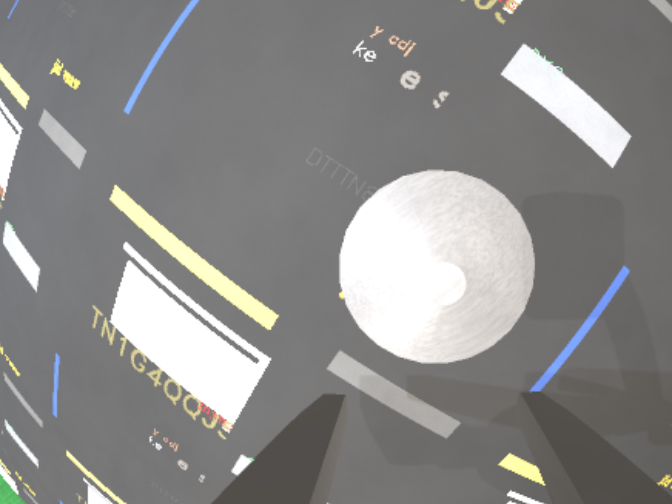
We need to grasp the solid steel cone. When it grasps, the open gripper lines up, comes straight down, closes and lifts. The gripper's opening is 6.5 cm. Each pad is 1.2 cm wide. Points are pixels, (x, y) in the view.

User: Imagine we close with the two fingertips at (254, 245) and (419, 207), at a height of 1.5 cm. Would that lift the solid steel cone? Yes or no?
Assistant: No
